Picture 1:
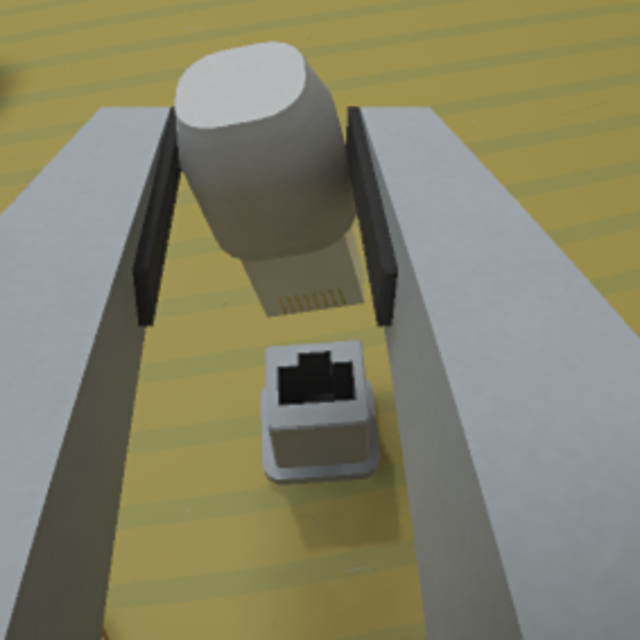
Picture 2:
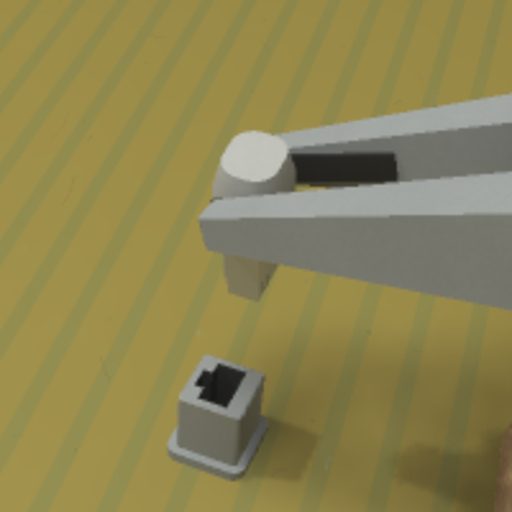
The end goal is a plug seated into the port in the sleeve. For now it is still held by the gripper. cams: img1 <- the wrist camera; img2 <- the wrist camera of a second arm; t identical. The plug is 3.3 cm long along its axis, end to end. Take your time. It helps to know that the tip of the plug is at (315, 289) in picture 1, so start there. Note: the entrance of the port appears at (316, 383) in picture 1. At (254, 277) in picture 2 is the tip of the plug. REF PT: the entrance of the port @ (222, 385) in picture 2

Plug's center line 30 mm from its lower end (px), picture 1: (248, 107)
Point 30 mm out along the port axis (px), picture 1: (308, 271)
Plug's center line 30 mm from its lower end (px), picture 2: (254, 168)
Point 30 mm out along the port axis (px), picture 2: (231, 282)
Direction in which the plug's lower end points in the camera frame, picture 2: [0.04, 0.58, 0.82]
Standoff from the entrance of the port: 32.7 mm
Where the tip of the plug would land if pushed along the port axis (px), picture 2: (242, 389)
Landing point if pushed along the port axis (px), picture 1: (322, 408)
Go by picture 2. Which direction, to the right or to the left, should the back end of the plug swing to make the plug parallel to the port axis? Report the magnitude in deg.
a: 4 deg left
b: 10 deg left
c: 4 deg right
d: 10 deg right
c
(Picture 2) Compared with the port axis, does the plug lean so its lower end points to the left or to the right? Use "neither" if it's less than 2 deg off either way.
Right
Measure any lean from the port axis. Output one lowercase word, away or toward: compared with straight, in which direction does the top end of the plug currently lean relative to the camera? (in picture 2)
toward
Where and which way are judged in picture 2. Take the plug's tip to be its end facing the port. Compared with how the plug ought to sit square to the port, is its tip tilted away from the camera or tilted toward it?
Away from the camera
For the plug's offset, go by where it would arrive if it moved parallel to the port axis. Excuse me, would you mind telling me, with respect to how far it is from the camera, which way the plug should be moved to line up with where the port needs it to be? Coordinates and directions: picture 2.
Farther from the camera
